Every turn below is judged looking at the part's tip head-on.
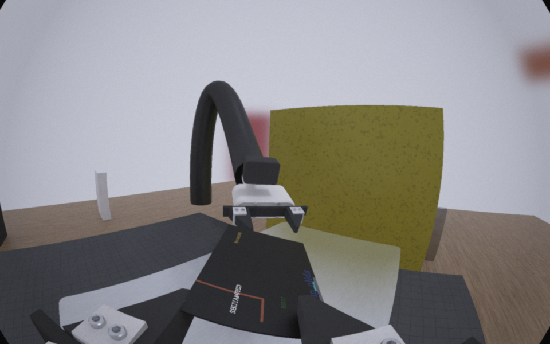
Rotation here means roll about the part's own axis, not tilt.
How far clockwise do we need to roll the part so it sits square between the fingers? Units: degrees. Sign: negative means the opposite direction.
15.1
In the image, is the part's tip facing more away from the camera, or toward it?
Away
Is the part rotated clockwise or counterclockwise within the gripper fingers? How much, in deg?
15.1 degrees counterclockwise
